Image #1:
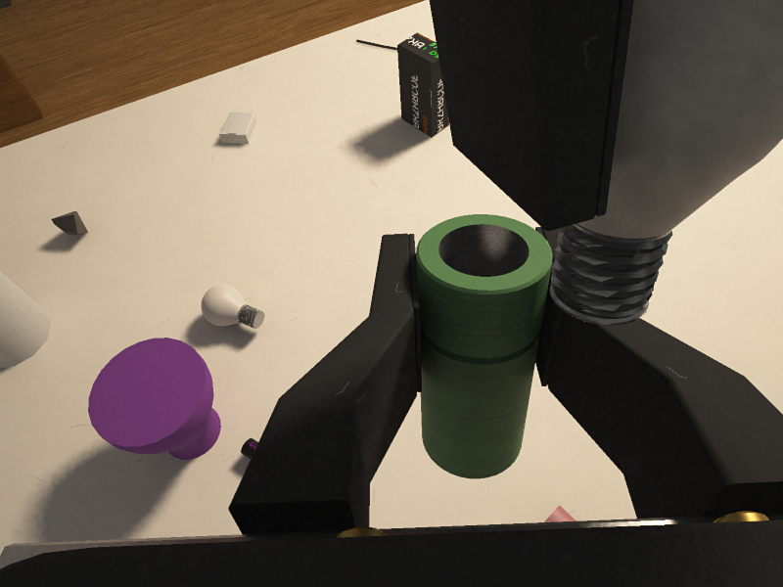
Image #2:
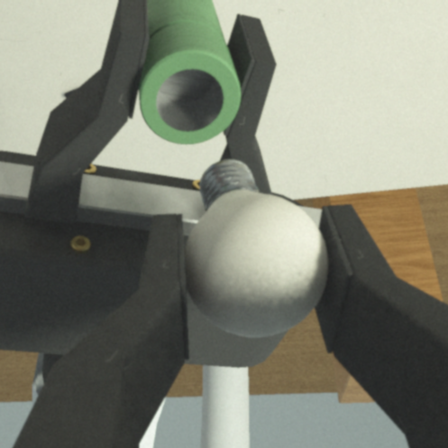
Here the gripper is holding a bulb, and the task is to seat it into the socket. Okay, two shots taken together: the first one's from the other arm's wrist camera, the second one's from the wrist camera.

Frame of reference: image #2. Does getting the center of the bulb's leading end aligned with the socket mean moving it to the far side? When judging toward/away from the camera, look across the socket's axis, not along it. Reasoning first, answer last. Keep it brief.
Image #2: leading end at (225, 181), socket at (190, 101)
Image #1: leading end at (597, 297), socket at (483, 248)
Let g be the gap along the axis, d the offset away from image #2's camera, and s the offset to the right in image #2
s ≈ 3.8 mm
In image #2 it looks 17.8 mm out along the axis: 0.49 g + 0.87 d - 0.03 s = 17.8
In image #1 it looks -5.3 mm out along the axis: 0.81 g - 0.47 d + 0.34 s = -5.3
Solving: g = 2.9 mm, d = 19.0 mm
Final answer: No

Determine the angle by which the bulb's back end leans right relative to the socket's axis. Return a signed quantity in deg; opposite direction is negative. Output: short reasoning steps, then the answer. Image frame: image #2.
Leading end at (225, 181)
30 mm back along its center line: (257, 276)
If it were straight, that would be at (248, 284)
The difference has a component of 10.8 px right
At about 5.69 px/mm, that's 10.8 / 5.69 = 1.9 mm
Its back end leans asin(1.9 / 30) = 4° that way, so its leading end points left
Final answer: +4

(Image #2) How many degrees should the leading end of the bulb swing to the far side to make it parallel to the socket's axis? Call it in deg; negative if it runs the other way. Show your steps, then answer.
If it were straight, the bulb would be seen about 38° from end-on
It's seen about 36° from end-on
Its back end leans 38 - 36 = 2° to the near side, so its leading end points to the far side
Final answer: -2

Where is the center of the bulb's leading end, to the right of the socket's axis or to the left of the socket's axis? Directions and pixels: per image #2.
Right
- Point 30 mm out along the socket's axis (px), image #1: (497, 34)
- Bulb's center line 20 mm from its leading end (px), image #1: (635, 141)
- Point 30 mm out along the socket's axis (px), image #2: (207, 198)
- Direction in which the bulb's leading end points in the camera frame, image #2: [-0.11, -0.68, 0.72]
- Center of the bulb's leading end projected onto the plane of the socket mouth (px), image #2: (223, 173)
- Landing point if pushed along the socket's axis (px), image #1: (592, 314)
